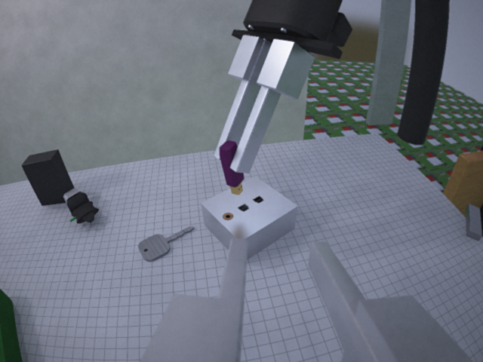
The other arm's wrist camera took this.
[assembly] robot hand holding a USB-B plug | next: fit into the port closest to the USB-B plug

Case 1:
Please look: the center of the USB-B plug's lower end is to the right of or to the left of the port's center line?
Left
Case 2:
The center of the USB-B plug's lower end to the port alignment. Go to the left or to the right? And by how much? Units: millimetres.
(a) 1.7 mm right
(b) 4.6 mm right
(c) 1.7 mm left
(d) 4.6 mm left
b
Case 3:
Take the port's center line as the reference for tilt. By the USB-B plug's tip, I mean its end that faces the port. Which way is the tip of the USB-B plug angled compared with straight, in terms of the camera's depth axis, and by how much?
Away from the camera, 4°
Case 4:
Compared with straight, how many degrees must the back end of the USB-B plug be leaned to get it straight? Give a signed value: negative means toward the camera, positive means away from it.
+4°
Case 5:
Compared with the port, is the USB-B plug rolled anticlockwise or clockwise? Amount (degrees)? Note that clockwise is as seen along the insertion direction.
Hard to tell from this view: somewhere between 14° anticlockwise and 54° anticlockwise. A closer look or another angle would help.
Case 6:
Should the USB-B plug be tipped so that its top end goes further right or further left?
right
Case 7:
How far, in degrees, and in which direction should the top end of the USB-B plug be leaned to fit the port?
7° to the right
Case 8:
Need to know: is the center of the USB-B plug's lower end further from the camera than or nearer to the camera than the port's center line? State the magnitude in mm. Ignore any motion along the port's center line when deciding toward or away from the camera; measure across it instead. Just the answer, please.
Nearer, 3.5 mm
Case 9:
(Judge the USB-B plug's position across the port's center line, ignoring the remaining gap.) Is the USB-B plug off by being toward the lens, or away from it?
Toward the lens, 3.5 mm.
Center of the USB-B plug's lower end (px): x=237, y=191
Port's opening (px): x=243, y=207
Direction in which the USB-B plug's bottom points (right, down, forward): [0.15, 0.75, 0.65]
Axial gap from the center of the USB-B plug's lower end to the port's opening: 22.2 mm
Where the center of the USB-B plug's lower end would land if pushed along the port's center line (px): x=238, y=210
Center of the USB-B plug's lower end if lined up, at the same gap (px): x=243, y=188
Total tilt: 8°
